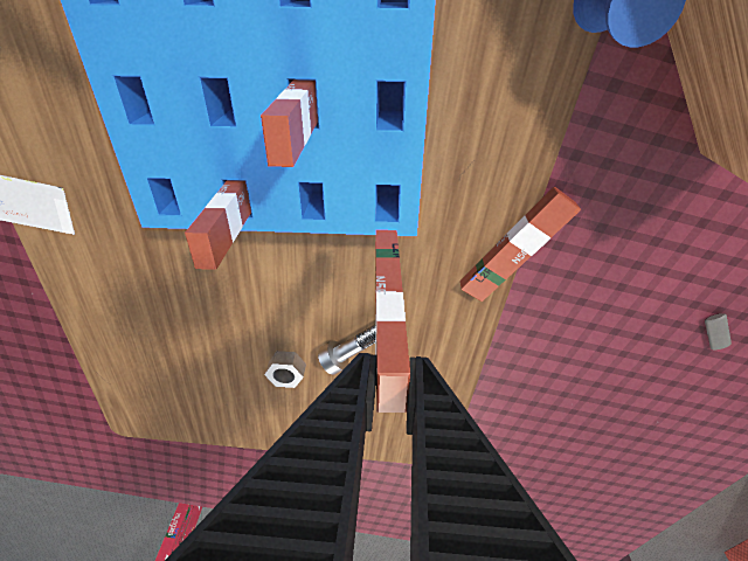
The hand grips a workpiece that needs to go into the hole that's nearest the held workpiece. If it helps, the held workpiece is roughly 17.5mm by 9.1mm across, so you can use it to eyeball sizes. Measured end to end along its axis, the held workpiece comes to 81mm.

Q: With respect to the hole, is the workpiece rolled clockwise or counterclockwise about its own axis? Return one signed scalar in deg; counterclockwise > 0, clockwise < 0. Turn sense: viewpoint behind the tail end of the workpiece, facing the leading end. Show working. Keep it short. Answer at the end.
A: Across its leading end, its midline runs from (376, 246) to (394, 246)
Matched to the hole, that would run from (376, 246) to (394, 246)
So it's rolled about 0°
Answer: 0
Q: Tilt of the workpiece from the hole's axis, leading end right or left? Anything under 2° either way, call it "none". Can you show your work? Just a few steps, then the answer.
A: Leading end at (385, 246)
50 mm back along its center line: (389, 322)
If it were straight, that would be at (381, 322)
The difference has a component of 7.8 px right
At about 2.87 px/mm, that's 7.8 / 2.87 = 2.7 mm
Its tail end leans asin(2.7 / 50) = 3° that way, so its leading end points left
Answer: Left
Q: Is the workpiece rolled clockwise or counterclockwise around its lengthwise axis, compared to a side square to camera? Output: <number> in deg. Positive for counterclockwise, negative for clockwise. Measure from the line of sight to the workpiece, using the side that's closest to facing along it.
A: -4
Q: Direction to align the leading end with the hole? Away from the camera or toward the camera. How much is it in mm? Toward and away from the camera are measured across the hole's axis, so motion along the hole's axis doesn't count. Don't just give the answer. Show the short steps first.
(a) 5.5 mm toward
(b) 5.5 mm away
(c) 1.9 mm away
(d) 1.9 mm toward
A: Leading end at (385, 246), hole at (387, 204)
Gap along the axis ≈ 30.3 mm
Pushed straight in, it lands at (387, 214)
Its miss has a component of 10.1 px away from the camera
Scale that way ≈ 1.82 px/mm
Offset = 10.1 / 1.82 = 5.5 mm
Answer: a
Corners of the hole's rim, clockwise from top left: (375, 184), (399, 185), (398, 222), (375, 221)
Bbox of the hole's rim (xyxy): [375, 184, 399, 222]
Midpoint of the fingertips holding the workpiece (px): (392, 370)
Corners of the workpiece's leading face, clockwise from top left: (377, 230), (395, 230), (393, 261), (376, 261)
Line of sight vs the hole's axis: 26°
